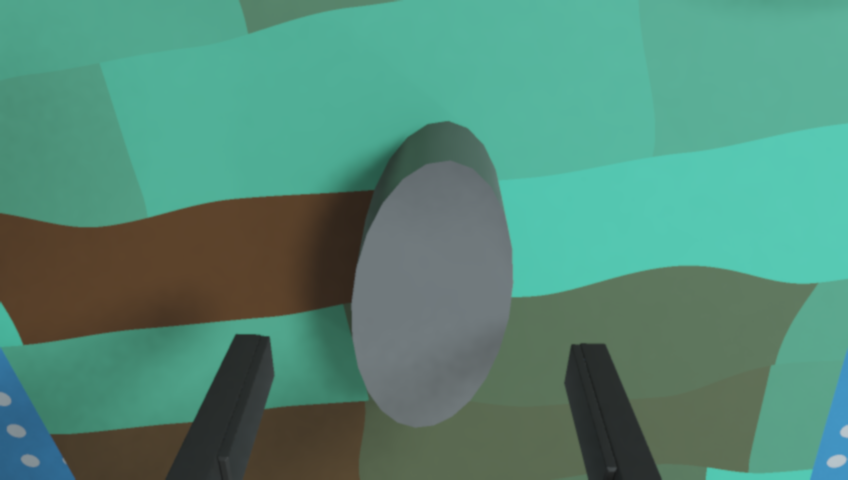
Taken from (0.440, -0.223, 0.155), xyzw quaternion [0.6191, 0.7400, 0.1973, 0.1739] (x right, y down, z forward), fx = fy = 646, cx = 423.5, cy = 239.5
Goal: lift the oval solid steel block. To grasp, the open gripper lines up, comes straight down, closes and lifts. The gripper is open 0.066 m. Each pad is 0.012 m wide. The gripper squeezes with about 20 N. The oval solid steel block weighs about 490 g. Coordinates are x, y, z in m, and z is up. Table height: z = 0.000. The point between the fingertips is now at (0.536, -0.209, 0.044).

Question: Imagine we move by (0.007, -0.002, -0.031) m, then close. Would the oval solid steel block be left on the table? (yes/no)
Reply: no

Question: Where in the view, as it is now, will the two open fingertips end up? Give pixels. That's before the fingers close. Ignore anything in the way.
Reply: (287, 297) and (531, 304)

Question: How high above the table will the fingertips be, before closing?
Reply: 0.013 m
